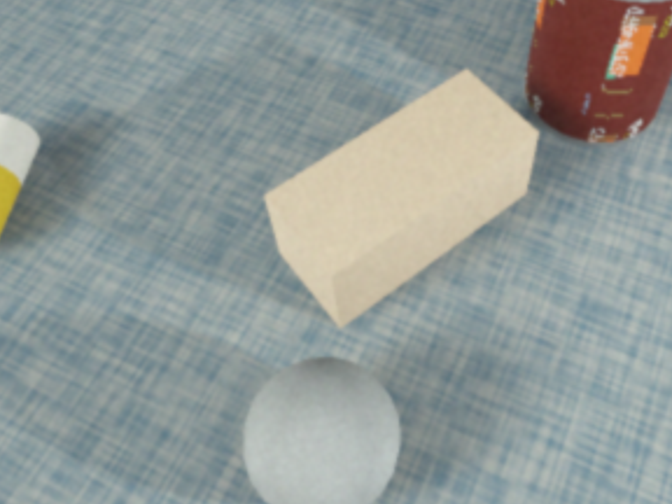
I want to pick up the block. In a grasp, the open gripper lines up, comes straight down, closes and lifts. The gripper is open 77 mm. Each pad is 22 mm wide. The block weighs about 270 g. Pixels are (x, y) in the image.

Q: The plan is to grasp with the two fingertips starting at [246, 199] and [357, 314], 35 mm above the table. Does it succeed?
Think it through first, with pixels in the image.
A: Way in: clear.
The fingers overlap it by 16 mm from their tips.
Width at the pads: 49 mm
Once gripped, the pads press on it head-on.
Weight: about 270 g
Center of mass: [405, 194], 55 mm horizontally from the middle of where it's gripped
The pads can hold that.
Answer: Yes.
